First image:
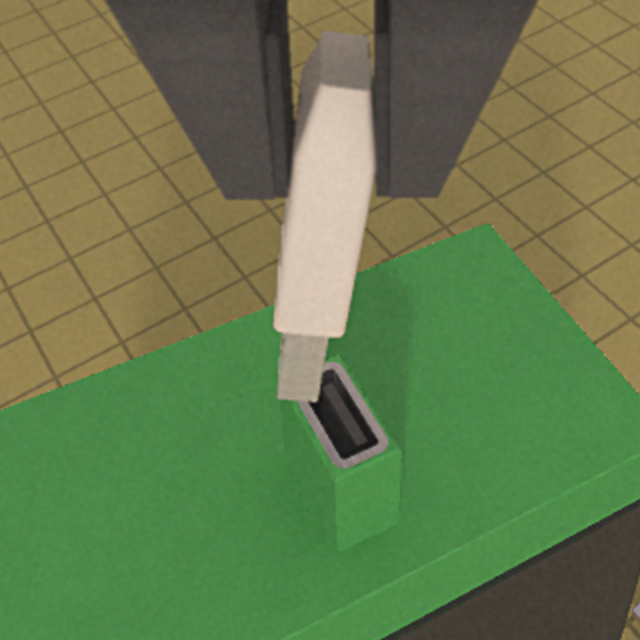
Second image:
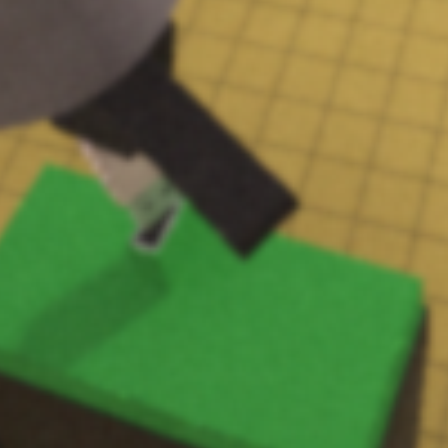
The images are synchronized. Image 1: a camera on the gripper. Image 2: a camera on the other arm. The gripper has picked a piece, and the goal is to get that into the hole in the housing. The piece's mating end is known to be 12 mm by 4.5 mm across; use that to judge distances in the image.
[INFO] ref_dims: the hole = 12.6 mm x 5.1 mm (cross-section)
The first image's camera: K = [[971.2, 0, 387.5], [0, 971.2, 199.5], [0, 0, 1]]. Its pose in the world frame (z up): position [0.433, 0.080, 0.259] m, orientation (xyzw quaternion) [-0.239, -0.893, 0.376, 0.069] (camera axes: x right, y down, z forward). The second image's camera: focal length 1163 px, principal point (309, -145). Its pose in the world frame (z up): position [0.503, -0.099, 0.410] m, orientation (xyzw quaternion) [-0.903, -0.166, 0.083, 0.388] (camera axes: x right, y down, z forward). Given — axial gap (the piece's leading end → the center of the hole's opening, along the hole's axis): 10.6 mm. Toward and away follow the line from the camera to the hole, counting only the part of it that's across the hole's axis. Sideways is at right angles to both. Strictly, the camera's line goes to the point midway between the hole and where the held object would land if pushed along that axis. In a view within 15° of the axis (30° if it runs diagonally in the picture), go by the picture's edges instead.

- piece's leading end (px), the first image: (299, 359)
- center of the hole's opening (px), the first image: (337, 412)
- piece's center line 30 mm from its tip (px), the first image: (332, 147)
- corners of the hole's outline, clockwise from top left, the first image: (296, 382), (333, 367), (380, 443), (342, 461)
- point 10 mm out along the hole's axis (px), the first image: (335, 361)
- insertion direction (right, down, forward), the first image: [-0.02, 0.73, 0.68]
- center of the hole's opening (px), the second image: (157, 221)
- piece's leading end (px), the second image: (160, 207)
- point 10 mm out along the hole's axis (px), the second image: (149, 198)
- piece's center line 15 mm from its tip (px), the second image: (138, 168)
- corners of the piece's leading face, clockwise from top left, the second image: (134, 220), (175, 185), (186, 195), (144, 231)
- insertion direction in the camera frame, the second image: [0.10, 0.74, 0.66]
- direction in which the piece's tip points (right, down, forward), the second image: [0.24, 0.76, 0.60]
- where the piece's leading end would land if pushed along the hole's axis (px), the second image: (168, 232)
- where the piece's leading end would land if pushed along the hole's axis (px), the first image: (303, 414)
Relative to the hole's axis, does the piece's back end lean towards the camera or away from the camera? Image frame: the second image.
away
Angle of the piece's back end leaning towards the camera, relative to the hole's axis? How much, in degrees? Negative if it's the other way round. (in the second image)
-7
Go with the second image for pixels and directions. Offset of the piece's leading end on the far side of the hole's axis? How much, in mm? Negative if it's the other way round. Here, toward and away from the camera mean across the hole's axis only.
-3.8
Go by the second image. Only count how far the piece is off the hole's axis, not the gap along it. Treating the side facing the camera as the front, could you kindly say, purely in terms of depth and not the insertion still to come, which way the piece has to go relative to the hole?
Toward the back
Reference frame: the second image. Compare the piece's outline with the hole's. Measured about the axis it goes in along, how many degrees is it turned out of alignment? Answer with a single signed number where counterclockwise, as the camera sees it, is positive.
-27 degrees
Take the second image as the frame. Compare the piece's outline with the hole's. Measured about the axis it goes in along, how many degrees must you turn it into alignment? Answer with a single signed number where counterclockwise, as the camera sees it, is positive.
+27 degrees
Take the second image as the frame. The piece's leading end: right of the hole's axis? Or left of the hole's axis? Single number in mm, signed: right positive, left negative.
+1.6
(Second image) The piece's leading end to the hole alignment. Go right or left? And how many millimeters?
left, 1.6 mm
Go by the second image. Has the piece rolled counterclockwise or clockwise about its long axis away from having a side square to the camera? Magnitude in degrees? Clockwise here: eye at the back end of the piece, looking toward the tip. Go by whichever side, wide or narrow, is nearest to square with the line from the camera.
counterclockwise, 12°
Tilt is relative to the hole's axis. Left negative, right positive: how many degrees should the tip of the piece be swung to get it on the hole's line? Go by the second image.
-7°
